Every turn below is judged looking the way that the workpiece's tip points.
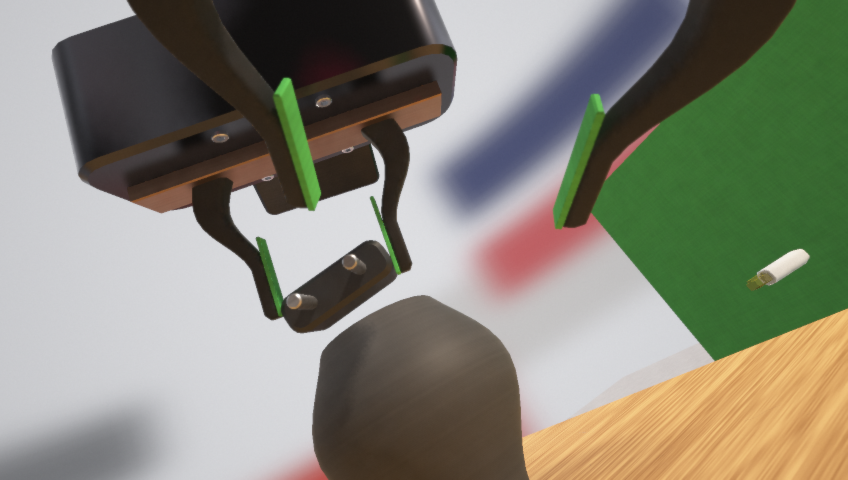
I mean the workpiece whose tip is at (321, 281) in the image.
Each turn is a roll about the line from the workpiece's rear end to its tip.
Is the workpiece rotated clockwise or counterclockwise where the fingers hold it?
clockwise

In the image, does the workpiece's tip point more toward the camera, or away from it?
toward

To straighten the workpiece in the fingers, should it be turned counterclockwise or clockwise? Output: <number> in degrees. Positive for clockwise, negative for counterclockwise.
-16
